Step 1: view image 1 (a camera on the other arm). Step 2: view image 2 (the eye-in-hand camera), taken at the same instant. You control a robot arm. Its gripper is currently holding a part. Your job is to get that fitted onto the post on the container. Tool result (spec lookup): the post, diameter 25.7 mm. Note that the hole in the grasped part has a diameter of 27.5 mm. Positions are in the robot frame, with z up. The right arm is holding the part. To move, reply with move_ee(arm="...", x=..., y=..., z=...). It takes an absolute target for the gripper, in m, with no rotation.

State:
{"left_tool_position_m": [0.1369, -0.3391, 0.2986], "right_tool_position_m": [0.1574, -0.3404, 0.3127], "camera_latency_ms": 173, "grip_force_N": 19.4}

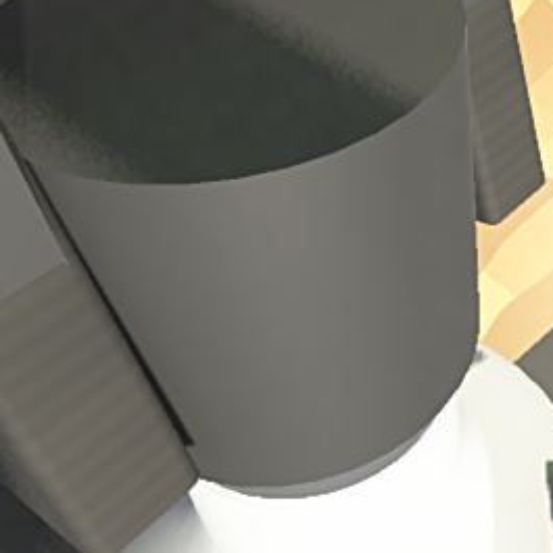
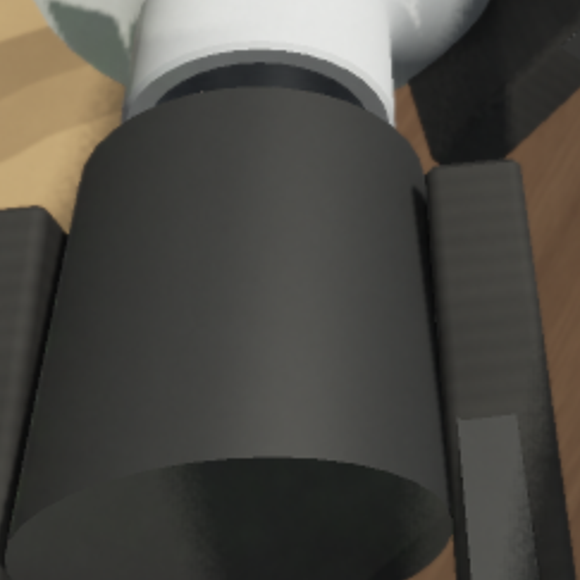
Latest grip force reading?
19.4 N
